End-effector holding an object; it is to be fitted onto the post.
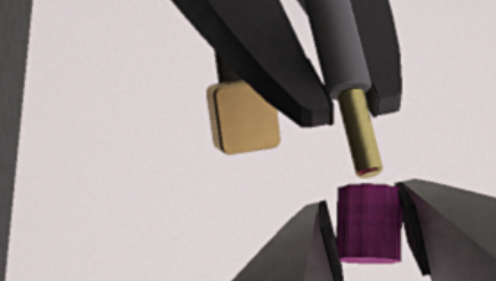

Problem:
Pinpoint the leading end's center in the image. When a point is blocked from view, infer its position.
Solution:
x=369, y=189
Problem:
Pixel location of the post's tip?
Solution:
x=370, y=175
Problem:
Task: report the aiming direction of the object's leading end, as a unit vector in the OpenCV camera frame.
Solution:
[0.03, -0.99, 0.16]
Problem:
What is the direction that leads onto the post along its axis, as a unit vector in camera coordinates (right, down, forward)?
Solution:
[-0.23, -0.95, 0.19]
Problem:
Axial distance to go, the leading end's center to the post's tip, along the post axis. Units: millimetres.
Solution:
4.4 mm
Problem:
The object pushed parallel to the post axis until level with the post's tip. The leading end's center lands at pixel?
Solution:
x=365, y=173
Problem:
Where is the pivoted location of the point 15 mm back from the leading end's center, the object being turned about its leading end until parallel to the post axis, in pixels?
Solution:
x=384, y=248
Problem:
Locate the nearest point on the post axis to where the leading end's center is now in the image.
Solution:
x=374, y=191
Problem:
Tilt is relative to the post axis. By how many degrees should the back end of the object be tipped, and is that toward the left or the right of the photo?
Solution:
14.9°, toward the right.
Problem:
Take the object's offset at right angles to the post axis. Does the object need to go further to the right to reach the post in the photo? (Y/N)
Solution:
Y
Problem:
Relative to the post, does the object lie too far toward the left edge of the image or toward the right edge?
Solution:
It lies too far toward the left edge.
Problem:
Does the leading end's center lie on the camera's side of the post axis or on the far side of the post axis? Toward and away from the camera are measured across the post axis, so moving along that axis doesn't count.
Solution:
Camera's side
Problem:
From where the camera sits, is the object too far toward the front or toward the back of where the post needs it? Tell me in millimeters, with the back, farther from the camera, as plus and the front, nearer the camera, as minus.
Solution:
-3.2 mm
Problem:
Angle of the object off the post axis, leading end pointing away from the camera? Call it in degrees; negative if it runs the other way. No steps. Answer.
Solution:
-0.6
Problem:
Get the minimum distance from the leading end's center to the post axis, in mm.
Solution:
3.3 mm
